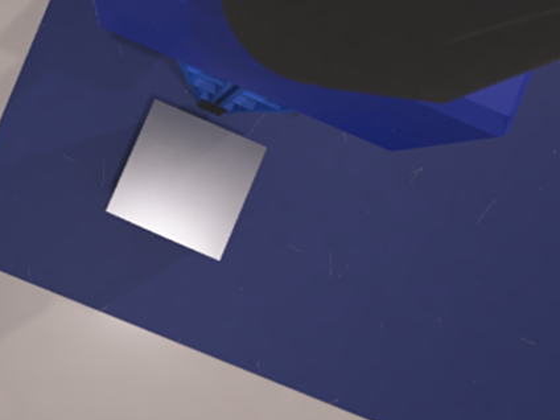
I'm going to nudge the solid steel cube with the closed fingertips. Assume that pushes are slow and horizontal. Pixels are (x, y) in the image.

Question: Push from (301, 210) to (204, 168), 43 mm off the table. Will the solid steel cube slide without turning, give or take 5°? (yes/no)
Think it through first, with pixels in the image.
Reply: In the image, it goes mostly left.
The center of mass is at (181, 179).
The push's line passes above the center of mass.
Pushing left, above the center of mass, turns it counterclockwise.
Answer: no
